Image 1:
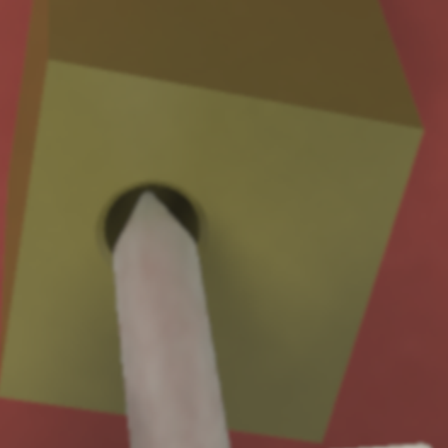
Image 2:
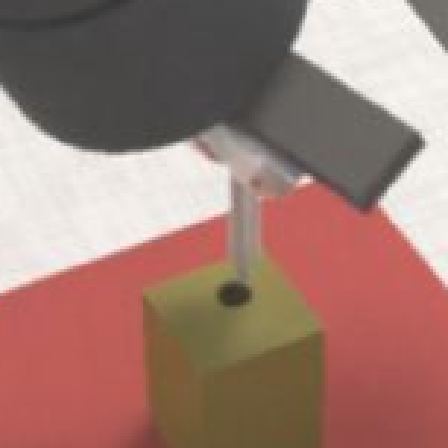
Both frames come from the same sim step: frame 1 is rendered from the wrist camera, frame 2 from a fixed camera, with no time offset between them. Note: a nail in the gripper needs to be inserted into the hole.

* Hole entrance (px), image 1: (152, 233)
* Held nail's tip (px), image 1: (147, 197)
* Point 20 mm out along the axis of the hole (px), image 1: (164, 384)
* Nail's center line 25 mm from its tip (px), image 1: (172, 390)
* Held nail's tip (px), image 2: (244, 284)
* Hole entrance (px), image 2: (233, 292)
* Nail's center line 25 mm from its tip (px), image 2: (244, 196)
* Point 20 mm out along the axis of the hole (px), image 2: (232, 221)
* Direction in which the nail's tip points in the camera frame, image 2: [0.01, 0.82, 0.57]
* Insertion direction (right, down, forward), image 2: [0.02, 0.83, 0.55]
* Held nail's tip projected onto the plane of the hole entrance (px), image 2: (244, 285)
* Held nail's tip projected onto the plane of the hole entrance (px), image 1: (147, 196)
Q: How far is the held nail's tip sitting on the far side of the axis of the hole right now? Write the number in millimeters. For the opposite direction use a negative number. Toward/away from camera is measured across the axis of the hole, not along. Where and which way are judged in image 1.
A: -3.0
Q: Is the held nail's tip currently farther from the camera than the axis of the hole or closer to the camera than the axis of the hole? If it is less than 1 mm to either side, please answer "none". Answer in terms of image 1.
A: Closer
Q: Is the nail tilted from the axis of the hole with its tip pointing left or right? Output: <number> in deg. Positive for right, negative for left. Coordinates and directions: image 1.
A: -1
